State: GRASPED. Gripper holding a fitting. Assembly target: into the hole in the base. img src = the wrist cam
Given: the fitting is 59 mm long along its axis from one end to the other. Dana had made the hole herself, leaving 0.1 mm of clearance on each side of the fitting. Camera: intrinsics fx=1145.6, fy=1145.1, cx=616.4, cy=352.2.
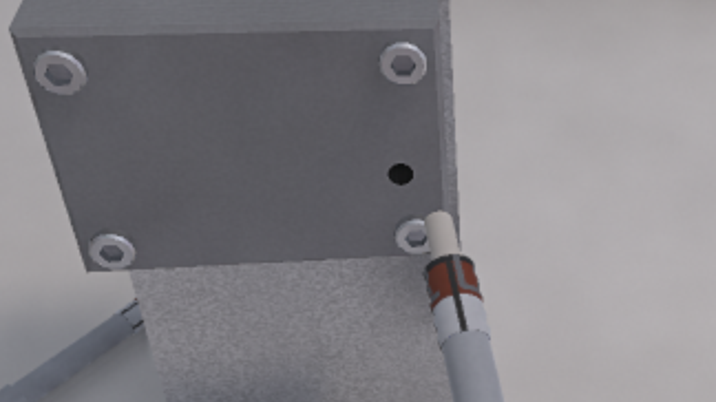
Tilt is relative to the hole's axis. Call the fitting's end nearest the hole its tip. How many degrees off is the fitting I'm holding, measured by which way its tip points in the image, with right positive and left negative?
-7°
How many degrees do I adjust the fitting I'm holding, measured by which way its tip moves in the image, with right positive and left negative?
7°
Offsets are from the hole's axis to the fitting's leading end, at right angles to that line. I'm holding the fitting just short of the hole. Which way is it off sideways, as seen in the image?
Right.
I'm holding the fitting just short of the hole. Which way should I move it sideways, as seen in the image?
Left.
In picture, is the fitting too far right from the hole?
Yes
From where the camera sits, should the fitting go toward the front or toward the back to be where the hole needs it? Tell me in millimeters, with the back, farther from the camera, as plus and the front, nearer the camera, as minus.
+11 mm
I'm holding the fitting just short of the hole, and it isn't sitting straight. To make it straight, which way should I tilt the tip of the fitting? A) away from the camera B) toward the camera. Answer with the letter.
A
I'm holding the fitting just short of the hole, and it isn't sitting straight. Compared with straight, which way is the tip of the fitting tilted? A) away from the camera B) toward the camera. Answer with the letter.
B
